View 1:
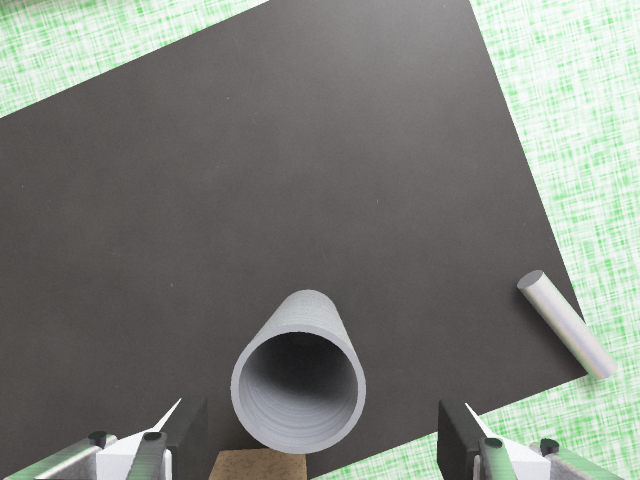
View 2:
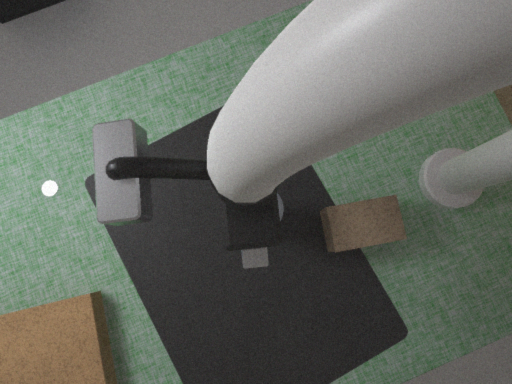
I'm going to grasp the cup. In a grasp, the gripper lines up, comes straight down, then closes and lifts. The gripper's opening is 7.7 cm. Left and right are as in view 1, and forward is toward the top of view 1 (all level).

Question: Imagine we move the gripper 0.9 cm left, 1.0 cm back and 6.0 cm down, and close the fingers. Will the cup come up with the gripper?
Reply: Yes

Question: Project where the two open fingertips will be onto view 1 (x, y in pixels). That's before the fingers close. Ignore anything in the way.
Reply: (222, 380) and (385, 383)

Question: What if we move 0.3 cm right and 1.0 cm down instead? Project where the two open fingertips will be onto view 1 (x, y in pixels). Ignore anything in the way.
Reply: (223, 413) and (438, 416)

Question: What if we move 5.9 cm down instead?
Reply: (240, 362) and (406, 364)

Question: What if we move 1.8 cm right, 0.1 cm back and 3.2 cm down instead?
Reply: (272, 389) and (461, 392)

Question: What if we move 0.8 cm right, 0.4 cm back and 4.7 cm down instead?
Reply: (253, 382) and (429, 384)

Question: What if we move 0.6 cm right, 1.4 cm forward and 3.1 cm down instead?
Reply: (242, 354) and (434, 356)

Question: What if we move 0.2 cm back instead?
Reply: (208, 432) and (437, 436)

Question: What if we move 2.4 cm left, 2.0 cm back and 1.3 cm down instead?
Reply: (154, 461) and (362, 464)
